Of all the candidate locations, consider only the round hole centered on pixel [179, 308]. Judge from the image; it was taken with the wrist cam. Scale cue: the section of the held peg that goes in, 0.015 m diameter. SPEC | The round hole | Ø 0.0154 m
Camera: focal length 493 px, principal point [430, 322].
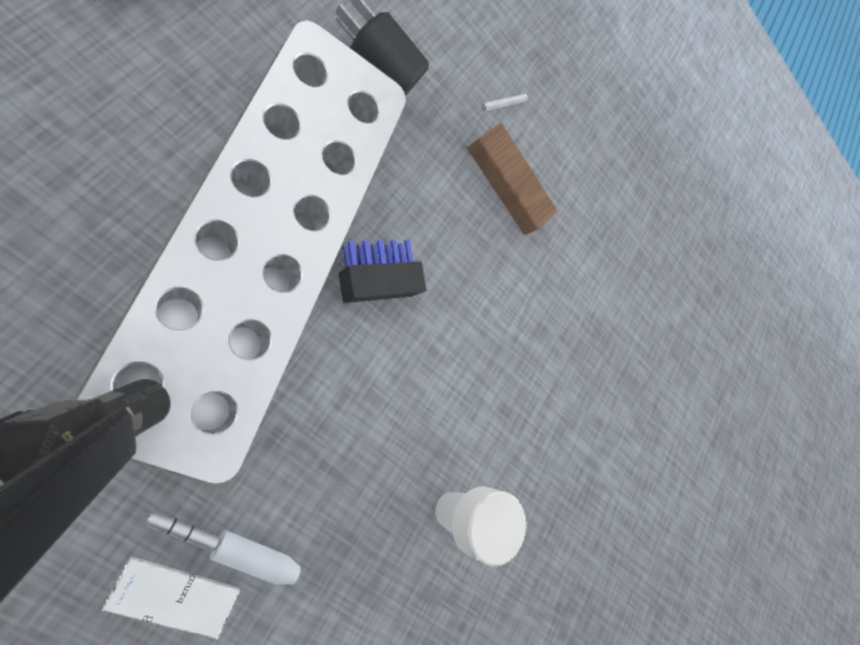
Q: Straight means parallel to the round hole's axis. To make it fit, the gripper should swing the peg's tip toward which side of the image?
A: Left
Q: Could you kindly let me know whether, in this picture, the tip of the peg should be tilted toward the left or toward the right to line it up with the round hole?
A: The tip should be tilted toward the left.
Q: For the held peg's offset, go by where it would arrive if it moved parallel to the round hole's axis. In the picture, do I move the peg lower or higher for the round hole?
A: Move it higher in the picture.
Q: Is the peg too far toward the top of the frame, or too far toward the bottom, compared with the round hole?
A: Too far toward the bottom
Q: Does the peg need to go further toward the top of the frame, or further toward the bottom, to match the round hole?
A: Further toward the top
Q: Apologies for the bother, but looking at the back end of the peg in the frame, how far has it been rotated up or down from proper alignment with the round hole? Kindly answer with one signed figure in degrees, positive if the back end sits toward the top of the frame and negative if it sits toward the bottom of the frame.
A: -16°
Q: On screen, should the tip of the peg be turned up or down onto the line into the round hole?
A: down
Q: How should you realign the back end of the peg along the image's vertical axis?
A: Tilt it up
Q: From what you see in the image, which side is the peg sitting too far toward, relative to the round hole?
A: The left
